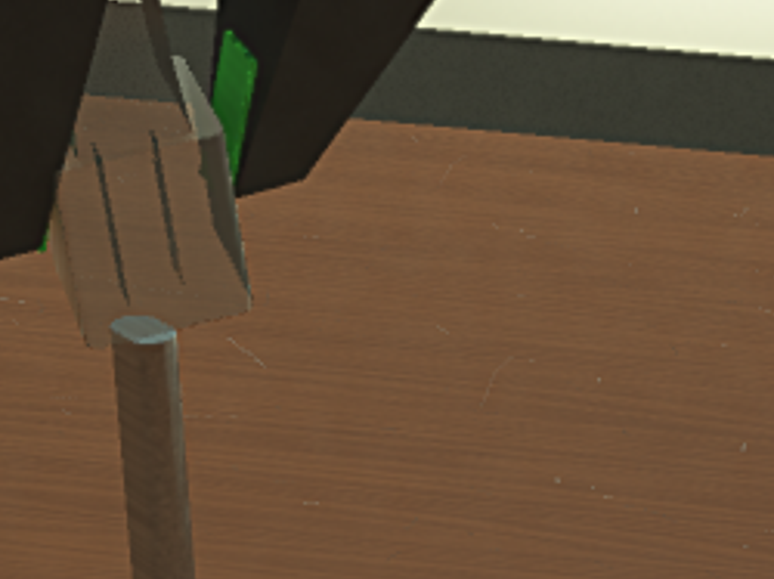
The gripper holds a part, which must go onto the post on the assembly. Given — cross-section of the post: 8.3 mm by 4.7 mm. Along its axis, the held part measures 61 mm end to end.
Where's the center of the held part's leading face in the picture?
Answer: (151, 286)
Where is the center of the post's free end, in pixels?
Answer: (143, 329)
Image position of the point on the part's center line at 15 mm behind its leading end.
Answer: (124, 139)
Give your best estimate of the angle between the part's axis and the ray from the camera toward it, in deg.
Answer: 63°
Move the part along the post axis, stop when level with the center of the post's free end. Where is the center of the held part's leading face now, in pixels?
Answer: (159, 383)
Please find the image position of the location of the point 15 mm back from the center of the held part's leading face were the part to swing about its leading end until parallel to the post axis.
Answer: (139, 130)
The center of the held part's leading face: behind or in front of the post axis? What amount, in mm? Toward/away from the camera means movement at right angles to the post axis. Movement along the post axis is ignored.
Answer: in front, 14 mm
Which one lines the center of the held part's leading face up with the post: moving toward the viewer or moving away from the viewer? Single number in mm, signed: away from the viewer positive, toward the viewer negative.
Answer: 14
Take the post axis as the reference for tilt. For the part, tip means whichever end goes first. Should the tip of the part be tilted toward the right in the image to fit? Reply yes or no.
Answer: no
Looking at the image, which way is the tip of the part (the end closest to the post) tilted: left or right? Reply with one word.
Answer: right
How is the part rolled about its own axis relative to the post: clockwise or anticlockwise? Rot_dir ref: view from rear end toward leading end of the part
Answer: clockwise
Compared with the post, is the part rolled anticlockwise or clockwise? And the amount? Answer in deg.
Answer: clockwise, 19°
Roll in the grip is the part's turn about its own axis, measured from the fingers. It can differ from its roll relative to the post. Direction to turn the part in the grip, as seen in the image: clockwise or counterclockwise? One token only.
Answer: counterclockwise
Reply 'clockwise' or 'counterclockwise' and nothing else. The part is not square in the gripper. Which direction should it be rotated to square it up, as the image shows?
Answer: counterclockwise
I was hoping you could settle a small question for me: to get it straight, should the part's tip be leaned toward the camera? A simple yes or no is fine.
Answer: Yes
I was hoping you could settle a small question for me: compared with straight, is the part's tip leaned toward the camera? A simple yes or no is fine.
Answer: No
